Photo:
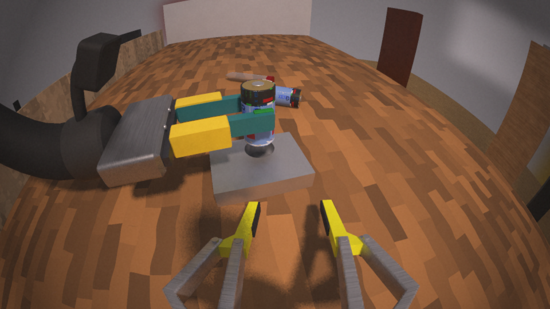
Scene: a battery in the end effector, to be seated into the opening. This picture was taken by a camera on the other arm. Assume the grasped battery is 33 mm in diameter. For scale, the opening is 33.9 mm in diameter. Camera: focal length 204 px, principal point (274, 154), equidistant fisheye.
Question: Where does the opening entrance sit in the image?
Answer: (259, 148)
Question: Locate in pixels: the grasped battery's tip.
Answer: (259, 137)
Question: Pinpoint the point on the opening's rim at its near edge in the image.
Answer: (259, 157)
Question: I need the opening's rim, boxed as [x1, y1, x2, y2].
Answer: [244, 139, 274, 157]
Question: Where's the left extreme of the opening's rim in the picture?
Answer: (244, 148)
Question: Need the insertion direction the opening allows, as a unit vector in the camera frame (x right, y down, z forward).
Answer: [-0.03, 0.76, 0.65]
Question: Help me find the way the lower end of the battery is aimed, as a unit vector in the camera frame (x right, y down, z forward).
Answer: [-0.02, 0.76, 0.64]
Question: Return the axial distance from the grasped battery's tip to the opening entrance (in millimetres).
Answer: 15 mm
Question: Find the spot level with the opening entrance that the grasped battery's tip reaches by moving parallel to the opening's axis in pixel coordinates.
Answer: (259, 148)
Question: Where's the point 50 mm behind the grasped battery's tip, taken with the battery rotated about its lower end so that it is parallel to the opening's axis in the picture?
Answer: (258, 95)
